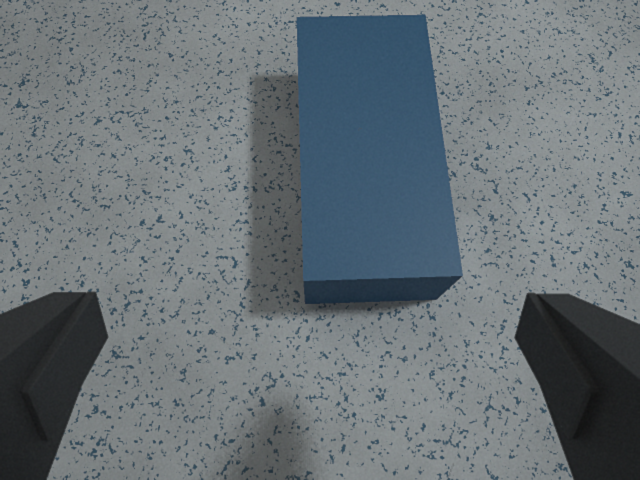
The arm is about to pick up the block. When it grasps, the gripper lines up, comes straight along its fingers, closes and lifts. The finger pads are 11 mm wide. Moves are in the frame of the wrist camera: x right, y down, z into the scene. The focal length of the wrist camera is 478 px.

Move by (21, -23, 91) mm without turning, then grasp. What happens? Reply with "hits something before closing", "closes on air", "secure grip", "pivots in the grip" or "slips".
secure grip

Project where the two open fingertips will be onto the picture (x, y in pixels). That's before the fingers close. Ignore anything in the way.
(265, 217) and (475, 218)

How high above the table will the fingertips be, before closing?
11 mm

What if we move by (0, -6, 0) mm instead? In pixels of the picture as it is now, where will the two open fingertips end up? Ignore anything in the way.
(103, 284) and (519, 286)

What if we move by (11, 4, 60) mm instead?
(223, 296) and (476, 297)

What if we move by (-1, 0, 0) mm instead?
(97, 312) and (513, 313)

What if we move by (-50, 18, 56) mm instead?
(23, 344) and (284, 345)

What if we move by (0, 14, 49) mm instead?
(178, 335) and (451, 336)
